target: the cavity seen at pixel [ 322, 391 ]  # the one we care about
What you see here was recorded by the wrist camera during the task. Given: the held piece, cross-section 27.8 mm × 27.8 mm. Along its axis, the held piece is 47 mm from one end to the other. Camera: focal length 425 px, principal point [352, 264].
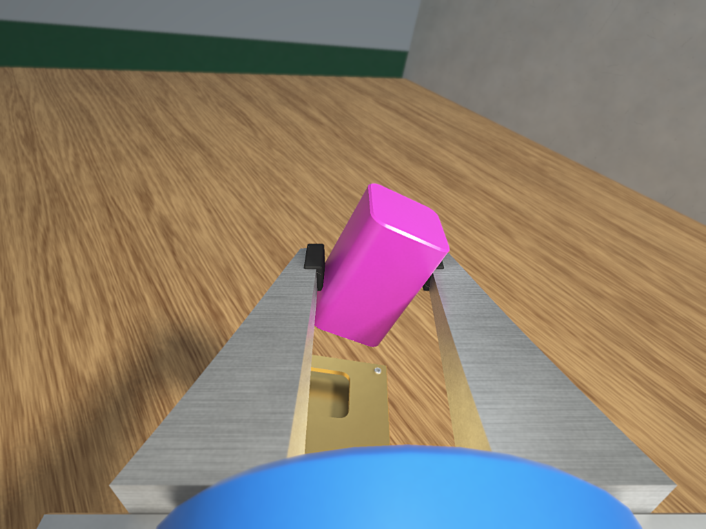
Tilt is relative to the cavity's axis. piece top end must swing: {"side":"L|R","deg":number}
{"side":"L","deg":16}
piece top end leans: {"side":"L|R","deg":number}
{"side":"R","deg":16}
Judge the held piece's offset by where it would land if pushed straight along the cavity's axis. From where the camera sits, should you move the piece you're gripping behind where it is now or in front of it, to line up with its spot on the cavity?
Behind
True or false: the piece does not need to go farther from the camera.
False
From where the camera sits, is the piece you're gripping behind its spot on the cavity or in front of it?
In front
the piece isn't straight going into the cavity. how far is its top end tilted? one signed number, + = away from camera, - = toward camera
+4°
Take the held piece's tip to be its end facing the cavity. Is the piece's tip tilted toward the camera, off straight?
Yes.
